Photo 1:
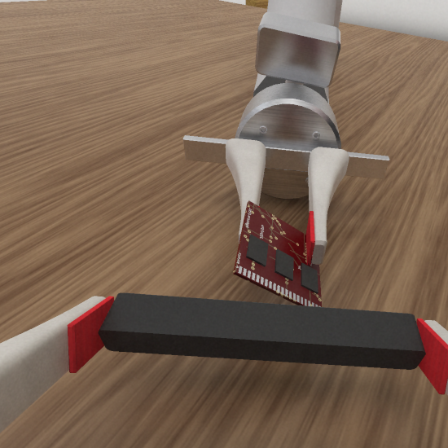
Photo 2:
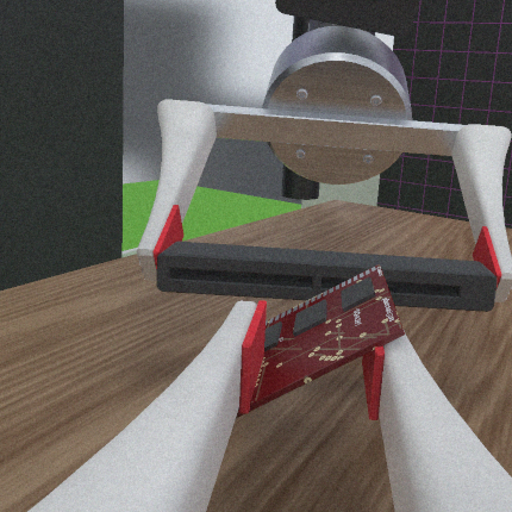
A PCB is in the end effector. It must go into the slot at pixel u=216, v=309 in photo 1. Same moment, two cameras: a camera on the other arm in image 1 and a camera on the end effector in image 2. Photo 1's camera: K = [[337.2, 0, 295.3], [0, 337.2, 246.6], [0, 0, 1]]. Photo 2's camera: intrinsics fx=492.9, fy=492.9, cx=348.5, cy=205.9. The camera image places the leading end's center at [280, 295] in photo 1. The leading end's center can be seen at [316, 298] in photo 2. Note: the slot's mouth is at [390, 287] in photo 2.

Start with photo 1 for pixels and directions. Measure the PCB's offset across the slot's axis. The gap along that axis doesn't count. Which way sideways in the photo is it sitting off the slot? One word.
right
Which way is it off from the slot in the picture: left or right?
Right
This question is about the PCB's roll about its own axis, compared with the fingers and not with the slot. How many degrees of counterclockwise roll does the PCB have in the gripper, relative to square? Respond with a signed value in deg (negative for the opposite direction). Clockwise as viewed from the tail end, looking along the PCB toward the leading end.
31.5
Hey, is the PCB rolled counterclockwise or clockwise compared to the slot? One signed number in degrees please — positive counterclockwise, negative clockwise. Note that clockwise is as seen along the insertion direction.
31.5
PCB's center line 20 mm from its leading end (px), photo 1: [282, 260]
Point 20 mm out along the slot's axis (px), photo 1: [224, 270]
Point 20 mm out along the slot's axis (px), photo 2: [399, 310]
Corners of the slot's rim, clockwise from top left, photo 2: [321, 278], [460, 287], [459, 297], [320, 288]
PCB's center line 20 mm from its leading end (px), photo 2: [314, 325]
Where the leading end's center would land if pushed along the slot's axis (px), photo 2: [317, 287]
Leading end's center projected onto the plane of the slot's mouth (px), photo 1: [279, 316]
